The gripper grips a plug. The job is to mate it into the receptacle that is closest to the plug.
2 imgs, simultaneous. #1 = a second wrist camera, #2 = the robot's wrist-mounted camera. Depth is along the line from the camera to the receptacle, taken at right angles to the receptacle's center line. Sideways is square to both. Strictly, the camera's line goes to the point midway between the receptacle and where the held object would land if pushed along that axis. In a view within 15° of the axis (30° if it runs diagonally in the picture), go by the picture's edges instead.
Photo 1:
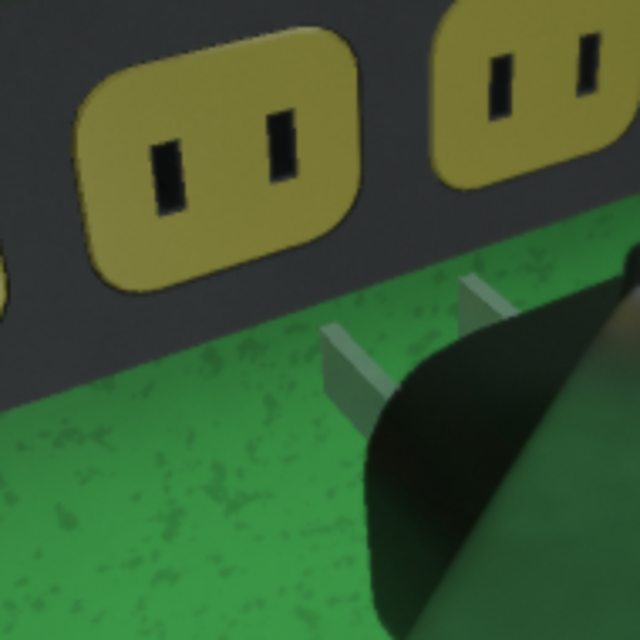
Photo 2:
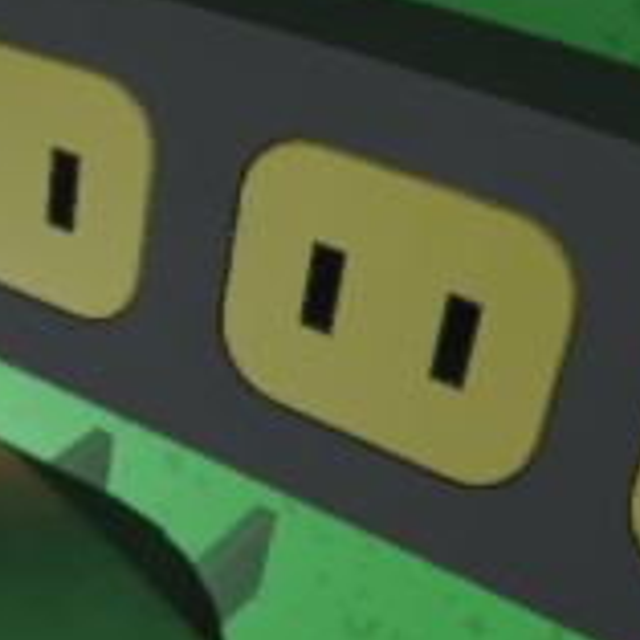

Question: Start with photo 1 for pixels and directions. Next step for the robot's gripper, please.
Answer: It's lined up and straight, so guide it straight in.
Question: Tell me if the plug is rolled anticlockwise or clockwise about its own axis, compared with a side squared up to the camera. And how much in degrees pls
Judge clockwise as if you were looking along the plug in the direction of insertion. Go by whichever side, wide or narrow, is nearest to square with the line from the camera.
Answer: 34.3 degrees clockwise
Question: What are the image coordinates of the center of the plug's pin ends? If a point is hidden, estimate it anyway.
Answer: (397, 329)
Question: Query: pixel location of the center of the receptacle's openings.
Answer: (226, 162)
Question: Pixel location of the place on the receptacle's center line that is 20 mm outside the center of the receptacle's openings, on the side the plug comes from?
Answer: (315, 253)
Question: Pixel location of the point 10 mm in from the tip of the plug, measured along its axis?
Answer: (466, 396)
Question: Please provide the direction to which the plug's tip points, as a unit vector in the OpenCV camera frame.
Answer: [-0.61, -0.42, 0.67]
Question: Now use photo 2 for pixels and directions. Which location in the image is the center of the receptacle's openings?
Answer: (388, 314)
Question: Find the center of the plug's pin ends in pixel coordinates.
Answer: (180, 504)
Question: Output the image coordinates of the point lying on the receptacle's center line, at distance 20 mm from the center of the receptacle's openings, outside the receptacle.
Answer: (280, 413)
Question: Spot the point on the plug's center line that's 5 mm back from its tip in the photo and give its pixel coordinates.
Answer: (140, 539)
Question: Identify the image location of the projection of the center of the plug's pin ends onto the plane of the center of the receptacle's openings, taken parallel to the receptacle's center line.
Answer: (387, 318)
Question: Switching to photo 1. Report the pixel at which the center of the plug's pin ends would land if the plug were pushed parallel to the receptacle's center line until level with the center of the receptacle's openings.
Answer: (225, 159)
